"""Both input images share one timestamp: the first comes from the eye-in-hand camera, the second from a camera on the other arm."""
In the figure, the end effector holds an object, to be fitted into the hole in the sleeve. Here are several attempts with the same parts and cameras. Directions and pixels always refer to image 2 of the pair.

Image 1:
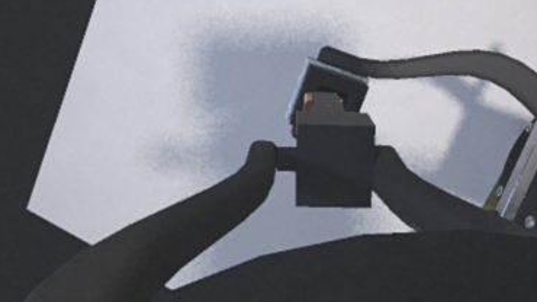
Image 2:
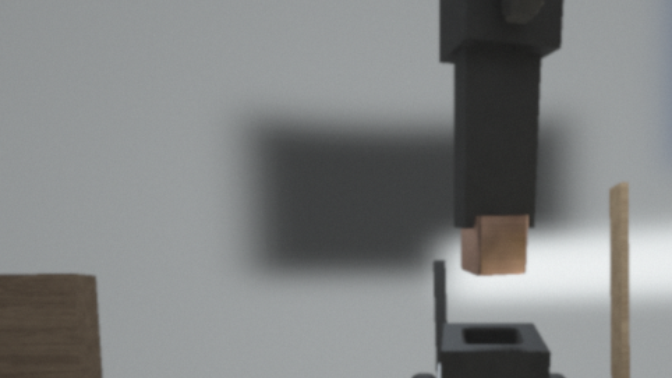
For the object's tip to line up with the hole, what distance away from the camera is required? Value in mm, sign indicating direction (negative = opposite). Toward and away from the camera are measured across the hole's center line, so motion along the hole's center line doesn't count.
-4.5
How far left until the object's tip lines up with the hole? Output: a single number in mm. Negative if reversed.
-0.1
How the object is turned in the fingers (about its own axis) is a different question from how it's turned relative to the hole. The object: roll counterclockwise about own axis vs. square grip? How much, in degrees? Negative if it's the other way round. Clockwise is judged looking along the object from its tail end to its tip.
1
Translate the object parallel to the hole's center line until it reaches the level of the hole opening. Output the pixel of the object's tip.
x=491, y=330
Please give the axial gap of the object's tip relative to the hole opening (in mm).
15.7 mm

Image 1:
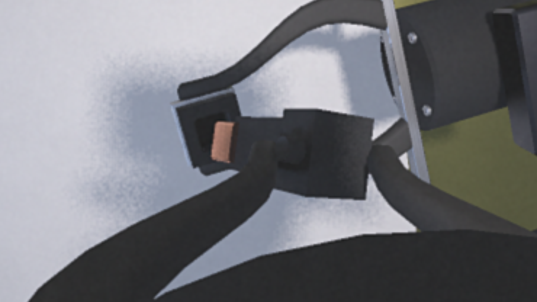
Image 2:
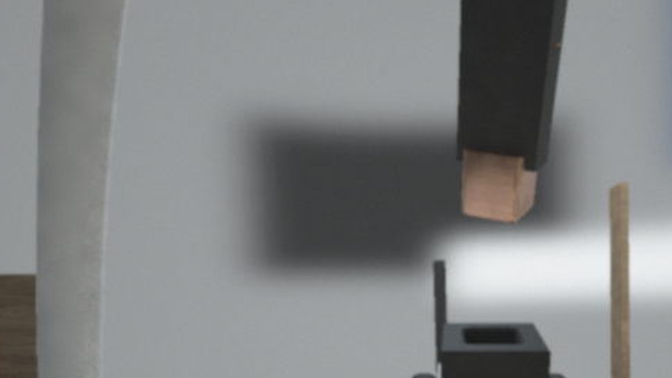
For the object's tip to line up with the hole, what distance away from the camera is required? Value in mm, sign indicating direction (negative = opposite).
1.6
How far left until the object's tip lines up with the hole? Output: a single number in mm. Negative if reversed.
0.8
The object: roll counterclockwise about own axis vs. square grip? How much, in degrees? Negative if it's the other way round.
-6
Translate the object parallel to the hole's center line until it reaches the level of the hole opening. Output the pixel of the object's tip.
x=494, y=337
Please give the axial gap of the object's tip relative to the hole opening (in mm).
31.3 mm
